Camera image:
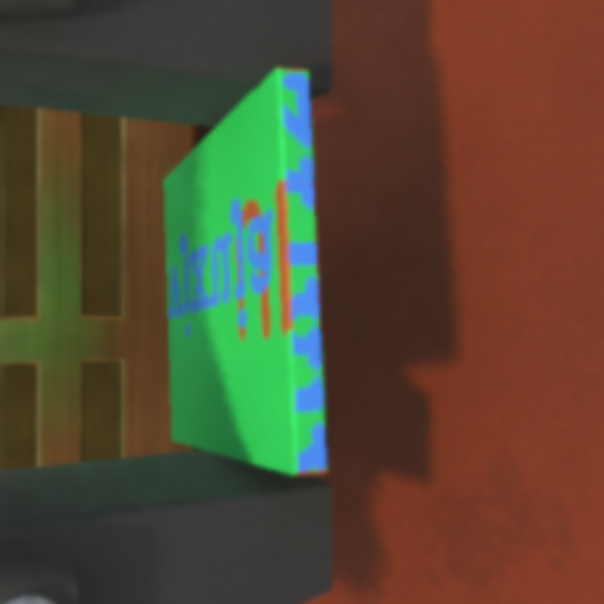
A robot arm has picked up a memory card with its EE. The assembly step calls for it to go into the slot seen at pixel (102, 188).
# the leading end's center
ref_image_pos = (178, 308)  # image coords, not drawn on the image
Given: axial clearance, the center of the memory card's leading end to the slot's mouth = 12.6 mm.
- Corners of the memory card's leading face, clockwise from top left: (163, 179), (185, 180), (193, 439), (171, 440)
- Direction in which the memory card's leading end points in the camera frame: [-0.30, 0.10, 0.95]
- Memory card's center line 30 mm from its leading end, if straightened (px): (376, 317)
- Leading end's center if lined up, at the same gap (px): (150, 175)
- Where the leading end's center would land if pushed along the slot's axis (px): (128, 305)

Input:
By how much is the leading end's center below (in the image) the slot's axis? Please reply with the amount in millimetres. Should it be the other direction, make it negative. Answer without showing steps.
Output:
+12.3

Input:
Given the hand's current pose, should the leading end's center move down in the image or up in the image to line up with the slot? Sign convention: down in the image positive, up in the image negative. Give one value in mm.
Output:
-12.3

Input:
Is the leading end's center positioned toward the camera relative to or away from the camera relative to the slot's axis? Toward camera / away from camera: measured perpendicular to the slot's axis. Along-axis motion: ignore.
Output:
Away

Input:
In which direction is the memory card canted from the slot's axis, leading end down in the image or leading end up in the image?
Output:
Down

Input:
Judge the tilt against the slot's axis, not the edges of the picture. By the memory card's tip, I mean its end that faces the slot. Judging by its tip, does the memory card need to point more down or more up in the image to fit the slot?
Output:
up

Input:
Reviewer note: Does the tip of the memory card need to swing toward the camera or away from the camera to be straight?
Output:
The tip needs to swing 10° toward the camera.

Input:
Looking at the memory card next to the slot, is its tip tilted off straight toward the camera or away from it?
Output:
Its tip is tilted off away from the camera.
